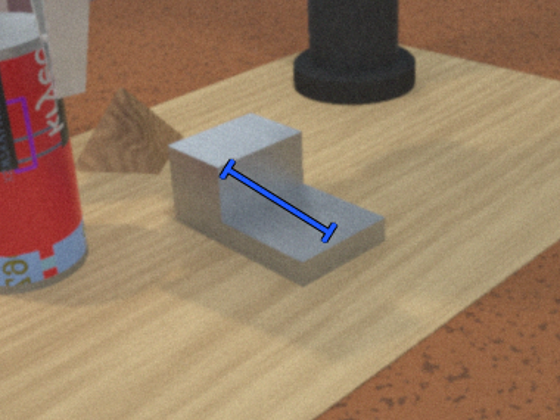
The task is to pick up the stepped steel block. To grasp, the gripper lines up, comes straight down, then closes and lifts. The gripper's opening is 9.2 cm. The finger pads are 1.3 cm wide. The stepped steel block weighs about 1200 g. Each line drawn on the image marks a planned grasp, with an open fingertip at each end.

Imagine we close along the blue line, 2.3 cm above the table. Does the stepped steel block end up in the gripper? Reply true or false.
false
